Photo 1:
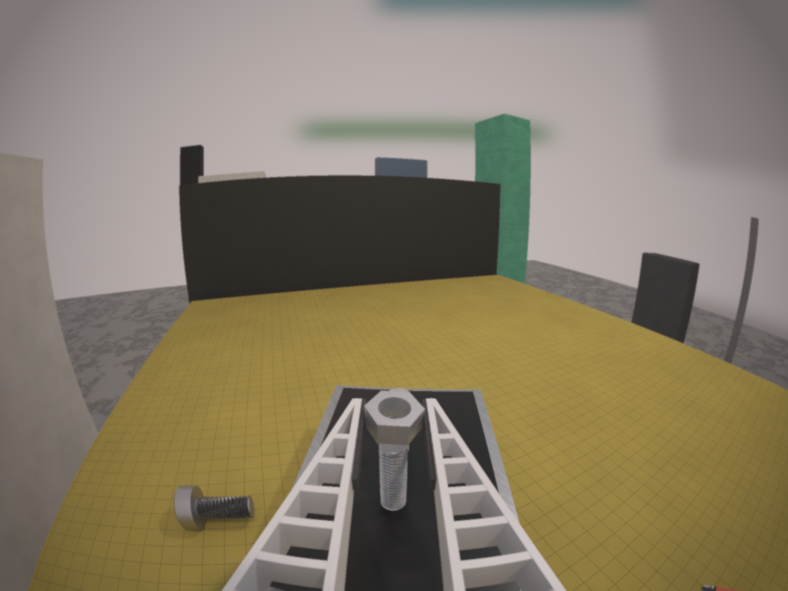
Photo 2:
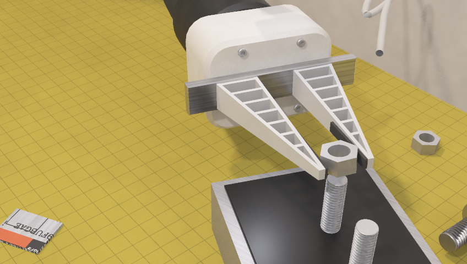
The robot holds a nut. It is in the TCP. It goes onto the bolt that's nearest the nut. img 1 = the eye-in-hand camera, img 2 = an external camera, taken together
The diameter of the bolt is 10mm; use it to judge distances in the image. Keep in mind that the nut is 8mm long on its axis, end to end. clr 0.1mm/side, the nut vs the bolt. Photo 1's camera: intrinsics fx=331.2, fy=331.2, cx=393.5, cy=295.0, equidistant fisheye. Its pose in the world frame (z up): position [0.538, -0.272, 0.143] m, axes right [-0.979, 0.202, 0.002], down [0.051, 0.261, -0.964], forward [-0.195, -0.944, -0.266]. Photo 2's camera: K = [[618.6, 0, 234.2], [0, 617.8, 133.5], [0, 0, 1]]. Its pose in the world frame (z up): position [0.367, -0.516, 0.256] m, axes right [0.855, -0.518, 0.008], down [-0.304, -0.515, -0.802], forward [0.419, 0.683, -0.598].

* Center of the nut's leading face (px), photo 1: (393, 427)
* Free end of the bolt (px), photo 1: (393, 443)
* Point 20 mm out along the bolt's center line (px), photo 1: (393, 394)
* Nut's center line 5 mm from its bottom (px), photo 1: (394, 415)
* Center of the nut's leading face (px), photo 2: (338, 166)
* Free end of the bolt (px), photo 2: (337, 178)
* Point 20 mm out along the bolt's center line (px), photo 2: (341, 144)
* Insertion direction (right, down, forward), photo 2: [-0.01, 0.80, 0.60]
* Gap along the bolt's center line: 7 mm
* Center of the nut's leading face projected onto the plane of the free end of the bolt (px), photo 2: (337, 178)
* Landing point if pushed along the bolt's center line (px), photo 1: (393, 443)

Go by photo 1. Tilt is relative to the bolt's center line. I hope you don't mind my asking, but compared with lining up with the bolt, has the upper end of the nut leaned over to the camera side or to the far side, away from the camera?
Camera side

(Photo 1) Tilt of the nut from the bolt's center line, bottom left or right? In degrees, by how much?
2° left
